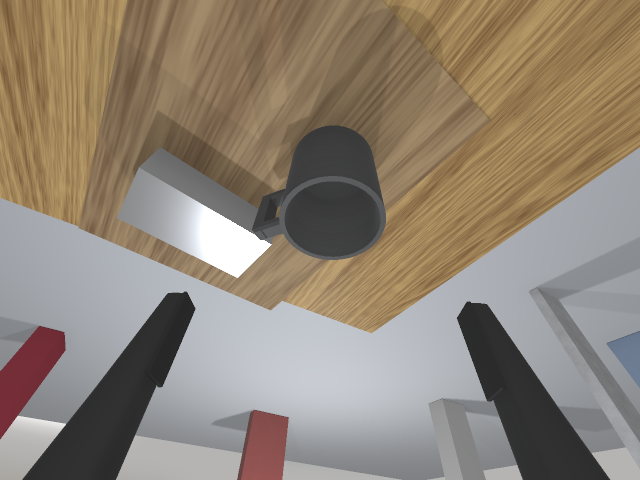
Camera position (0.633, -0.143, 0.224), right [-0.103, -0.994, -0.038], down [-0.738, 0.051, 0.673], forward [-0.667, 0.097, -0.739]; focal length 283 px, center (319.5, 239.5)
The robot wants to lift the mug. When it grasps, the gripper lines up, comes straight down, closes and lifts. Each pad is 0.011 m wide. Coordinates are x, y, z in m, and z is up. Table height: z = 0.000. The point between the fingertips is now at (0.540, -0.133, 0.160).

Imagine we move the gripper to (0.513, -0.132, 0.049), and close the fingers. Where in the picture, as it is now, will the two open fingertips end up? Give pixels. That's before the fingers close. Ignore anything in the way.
(259, 199) and (400, 203)

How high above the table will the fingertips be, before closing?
0.049 m

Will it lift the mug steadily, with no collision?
Yes.

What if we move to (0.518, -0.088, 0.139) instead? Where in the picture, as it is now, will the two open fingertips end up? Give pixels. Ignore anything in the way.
(141, 295) and (344, 302)

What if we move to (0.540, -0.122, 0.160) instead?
(164, 300) and (430, 310)

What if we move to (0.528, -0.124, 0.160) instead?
(182, 317) and (431, 326)

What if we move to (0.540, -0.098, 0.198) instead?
(36, 407) and (380, 422)
